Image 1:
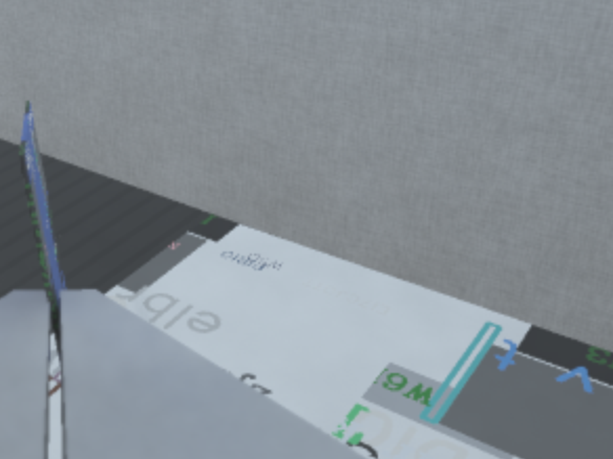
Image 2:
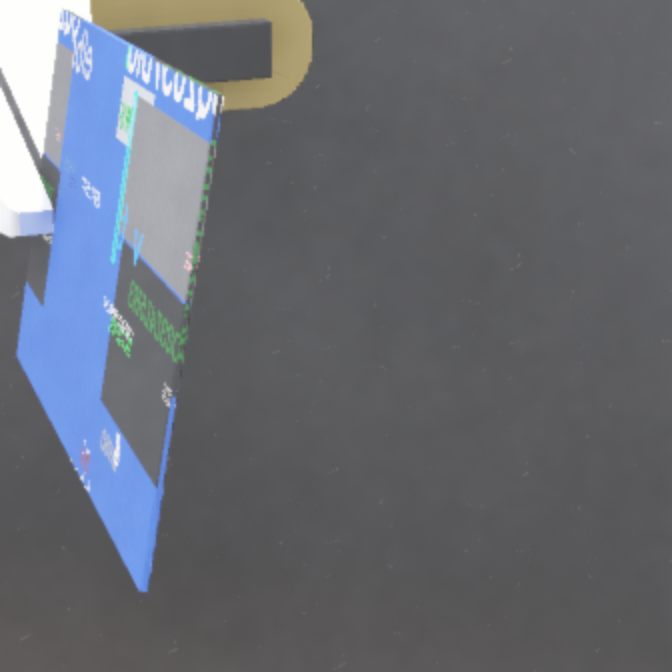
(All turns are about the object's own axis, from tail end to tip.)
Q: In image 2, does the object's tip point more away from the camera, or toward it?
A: toward
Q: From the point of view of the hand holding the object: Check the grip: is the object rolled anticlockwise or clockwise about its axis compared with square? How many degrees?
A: anticlockwise, 11°
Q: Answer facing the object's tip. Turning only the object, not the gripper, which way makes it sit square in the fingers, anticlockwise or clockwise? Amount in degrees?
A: anticlockwise, 11°
